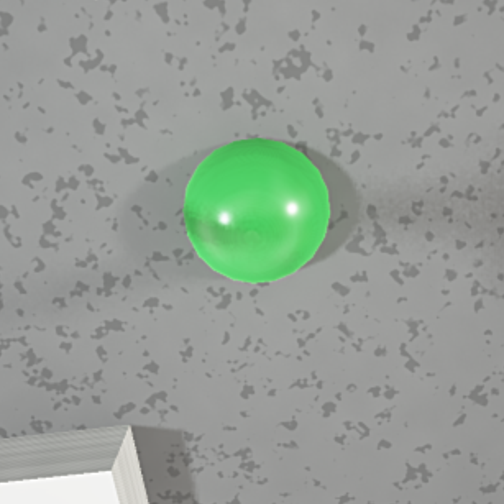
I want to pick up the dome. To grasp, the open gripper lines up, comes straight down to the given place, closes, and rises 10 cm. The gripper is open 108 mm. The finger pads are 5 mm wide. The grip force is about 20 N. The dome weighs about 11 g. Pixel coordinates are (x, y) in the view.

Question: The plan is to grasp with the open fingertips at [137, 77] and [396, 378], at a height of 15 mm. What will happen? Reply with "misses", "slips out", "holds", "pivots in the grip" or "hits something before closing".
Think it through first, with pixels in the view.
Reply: Way in: clear.
The fingers overlap it by 6 mm from their tips.
They meet a corner or a slope.
That's too steep for friction to hold.
Answer: slips out
